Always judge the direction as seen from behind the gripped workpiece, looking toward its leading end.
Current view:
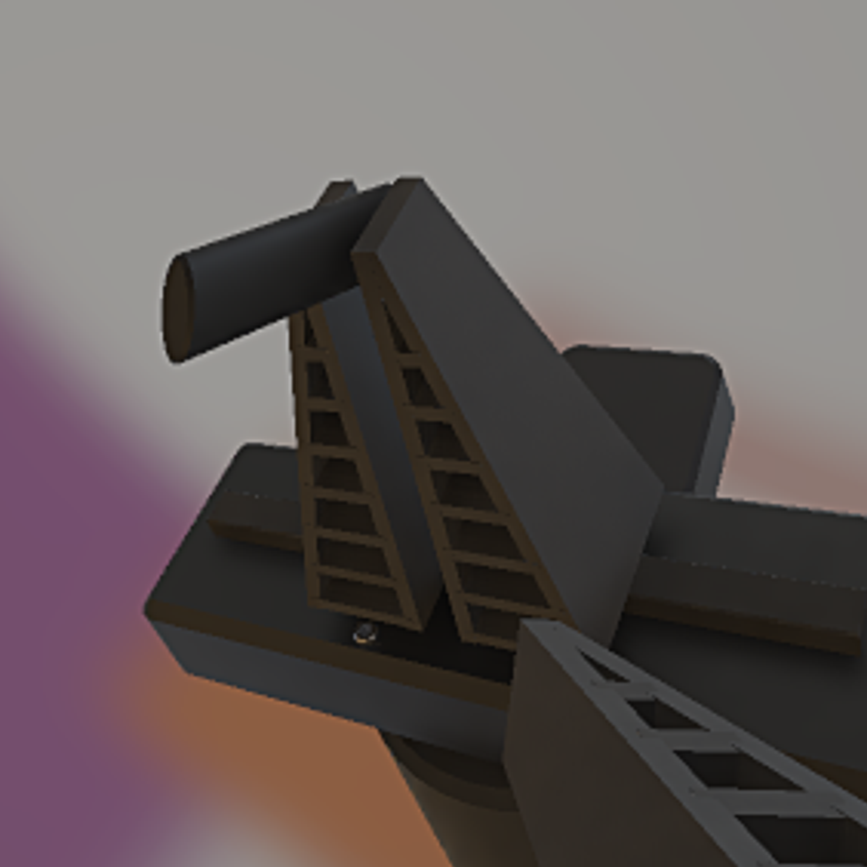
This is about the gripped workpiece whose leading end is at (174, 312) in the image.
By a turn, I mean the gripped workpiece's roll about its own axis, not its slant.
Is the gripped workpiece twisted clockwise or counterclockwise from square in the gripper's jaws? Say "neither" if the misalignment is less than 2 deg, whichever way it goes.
Counterclockwise

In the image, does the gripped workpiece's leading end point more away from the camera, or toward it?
Toward
